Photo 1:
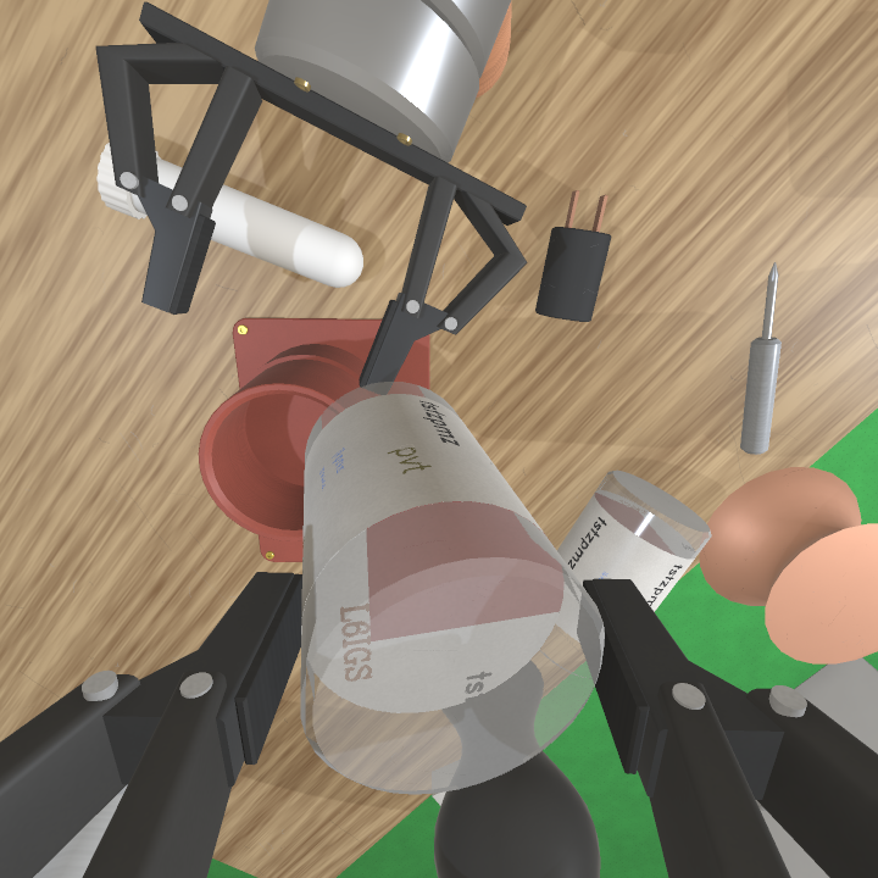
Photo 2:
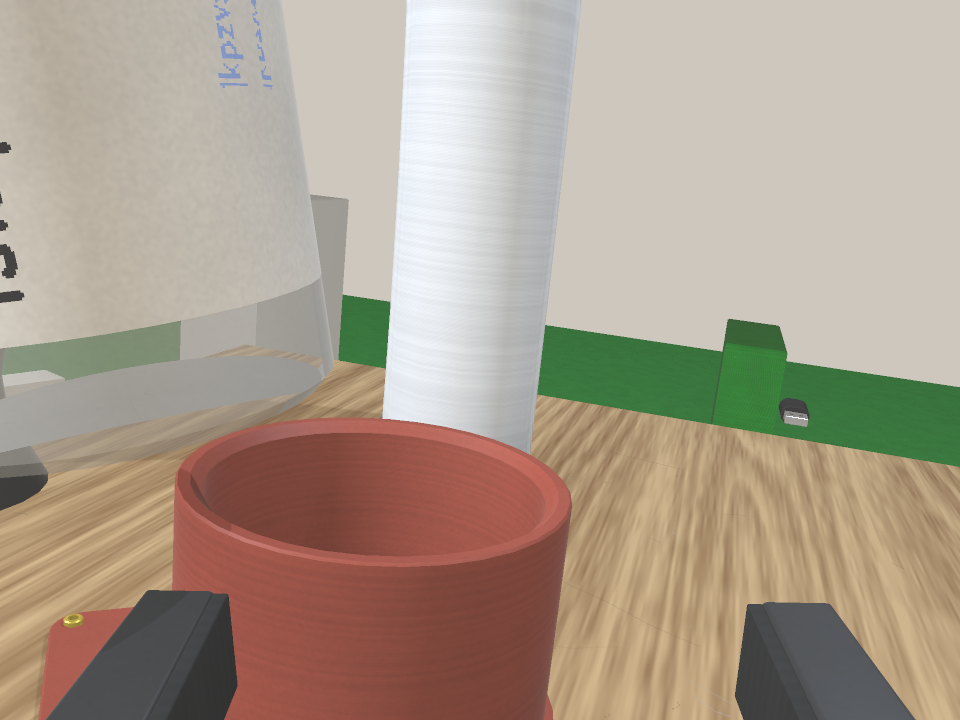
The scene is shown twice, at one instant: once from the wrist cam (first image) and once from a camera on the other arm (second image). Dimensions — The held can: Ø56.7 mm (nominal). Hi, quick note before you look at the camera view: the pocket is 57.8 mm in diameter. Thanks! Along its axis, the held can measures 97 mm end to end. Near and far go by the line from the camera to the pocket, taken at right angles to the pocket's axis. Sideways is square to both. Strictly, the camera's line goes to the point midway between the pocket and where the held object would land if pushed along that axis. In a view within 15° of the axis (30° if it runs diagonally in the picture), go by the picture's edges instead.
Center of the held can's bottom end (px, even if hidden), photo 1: (388, 457)
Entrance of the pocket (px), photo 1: (286, 467)
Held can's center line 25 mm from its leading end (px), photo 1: (400, 493)
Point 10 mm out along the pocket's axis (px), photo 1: (280, 478)
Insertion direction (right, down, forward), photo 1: [-0.04, -0.35, 0.93]
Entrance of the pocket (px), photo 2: (379, 475)
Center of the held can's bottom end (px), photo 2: (129, 404)
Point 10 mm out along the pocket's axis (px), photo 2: (383, 419)
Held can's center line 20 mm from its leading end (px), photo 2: (99, 260)
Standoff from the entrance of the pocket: 16.6 mm
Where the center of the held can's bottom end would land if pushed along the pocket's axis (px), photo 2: (128, 516)
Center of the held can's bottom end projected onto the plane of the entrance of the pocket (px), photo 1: (391, 440)
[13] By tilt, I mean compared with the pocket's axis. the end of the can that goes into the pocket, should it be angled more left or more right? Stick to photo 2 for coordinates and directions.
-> left
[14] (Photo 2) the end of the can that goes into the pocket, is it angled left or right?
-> right
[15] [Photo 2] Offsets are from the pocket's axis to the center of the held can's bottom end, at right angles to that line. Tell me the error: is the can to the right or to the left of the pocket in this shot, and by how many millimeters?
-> To the left, 37.6 millimeters
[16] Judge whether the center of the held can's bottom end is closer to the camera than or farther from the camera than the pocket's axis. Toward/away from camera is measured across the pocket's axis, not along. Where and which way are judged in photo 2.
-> Closer
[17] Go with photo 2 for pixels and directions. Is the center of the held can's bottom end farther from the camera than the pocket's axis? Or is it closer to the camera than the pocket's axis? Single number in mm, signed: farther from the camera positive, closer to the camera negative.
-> -18.0
